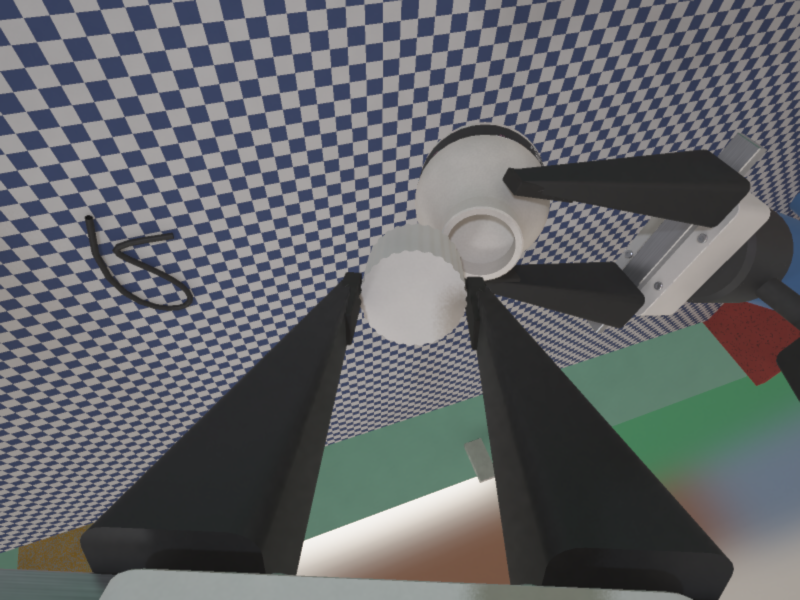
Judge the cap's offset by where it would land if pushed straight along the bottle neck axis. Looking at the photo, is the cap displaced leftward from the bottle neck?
Yes
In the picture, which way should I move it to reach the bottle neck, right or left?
right
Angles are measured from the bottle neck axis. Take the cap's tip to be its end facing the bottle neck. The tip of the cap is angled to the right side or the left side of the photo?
It is angled to the left side.
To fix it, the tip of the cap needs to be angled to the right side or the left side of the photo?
It needs to be angled to the right side.
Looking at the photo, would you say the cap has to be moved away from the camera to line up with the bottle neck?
No
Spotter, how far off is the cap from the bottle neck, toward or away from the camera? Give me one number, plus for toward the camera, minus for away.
-10 mm
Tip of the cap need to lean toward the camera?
Yes
